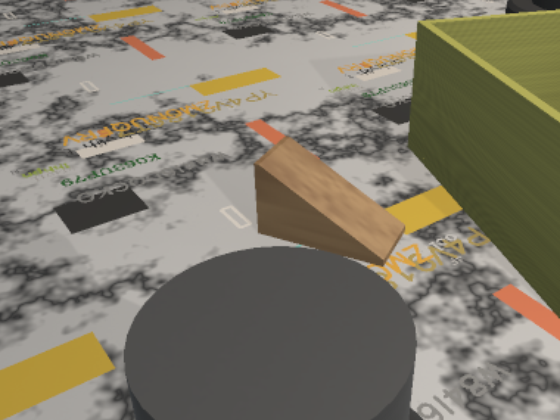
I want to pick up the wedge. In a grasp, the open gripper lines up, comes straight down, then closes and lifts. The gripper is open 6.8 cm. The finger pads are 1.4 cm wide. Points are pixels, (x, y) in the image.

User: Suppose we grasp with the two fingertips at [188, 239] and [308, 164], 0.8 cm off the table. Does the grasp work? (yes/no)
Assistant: no
